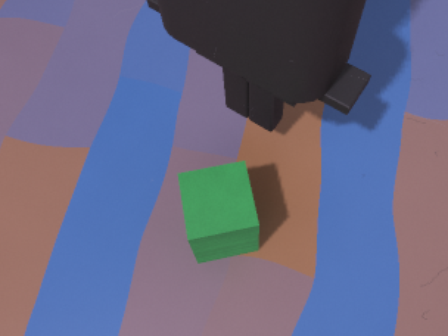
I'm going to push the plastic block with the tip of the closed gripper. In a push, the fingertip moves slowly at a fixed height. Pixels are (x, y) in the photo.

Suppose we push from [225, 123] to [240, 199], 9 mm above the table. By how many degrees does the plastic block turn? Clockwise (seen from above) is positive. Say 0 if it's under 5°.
36
